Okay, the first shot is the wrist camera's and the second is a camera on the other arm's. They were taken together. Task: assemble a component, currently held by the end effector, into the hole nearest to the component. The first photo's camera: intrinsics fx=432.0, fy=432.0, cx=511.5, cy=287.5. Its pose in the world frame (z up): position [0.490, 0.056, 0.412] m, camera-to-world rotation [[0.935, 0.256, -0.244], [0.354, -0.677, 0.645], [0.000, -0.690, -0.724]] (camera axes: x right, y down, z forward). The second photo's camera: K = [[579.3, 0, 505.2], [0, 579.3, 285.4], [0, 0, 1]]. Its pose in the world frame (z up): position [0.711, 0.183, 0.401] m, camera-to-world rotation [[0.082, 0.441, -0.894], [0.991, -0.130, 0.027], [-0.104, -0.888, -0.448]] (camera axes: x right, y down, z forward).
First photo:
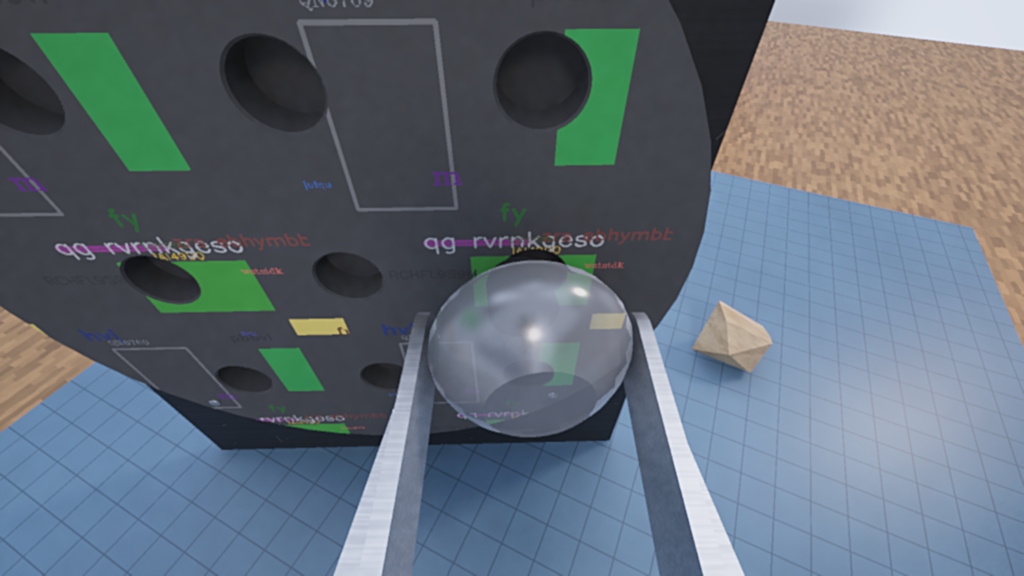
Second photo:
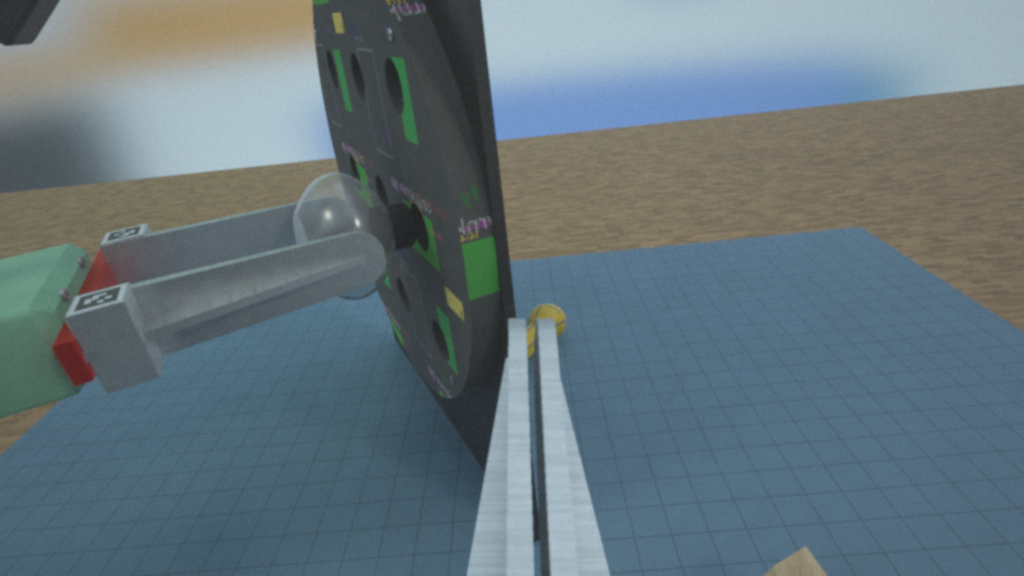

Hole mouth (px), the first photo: (533, 274)
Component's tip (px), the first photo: (518, 281)
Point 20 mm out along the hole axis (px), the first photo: (537, 321)
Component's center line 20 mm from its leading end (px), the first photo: (526, 326)
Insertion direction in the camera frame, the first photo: [-0.02, -0.72, 0.69]
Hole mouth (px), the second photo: (419, 227)
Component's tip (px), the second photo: (407, 224)
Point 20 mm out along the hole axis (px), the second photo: (377, 238)
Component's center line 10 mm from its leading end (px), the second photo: (386, 228)
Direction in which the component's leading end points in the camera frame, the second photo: [0.85, -0.25, 0.46]
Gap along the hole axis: 3.9 mm
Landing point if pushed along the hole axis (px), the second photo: (415, 222)
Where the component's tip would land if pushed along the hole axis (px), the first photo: (518, 272)

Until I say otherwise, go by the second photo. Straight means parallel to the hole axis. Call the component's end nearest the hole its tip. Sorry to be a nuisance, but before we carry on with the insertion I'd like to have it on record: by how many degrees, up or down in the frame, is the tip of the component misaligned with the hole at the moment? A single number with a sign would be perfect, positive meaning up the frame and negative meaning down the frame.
-2.5°

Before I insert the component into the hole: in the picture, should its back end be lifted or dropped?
Dropped

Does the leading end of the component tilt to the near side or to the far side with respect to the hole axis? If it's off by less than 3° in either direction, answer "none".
Far side

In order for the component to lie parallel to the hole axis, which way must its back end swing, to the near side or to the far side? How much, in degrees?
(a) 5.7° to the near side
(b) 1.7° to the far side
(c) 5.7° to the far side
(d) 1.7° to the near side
c

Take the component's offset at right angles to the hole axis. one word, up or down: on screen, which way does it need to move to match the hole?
down

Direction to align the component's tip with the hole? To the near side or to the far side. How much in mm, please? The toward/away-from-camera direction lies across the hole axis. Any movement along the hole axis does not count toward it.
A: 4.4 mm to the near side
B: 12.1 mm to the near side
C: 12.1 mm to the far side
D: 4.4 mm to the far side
A

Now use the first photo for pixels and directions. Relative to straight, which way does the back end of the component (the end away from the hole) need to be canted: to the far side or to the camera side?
Far side

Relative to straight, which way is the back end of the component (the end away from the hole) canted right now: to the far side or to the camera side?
Camera side
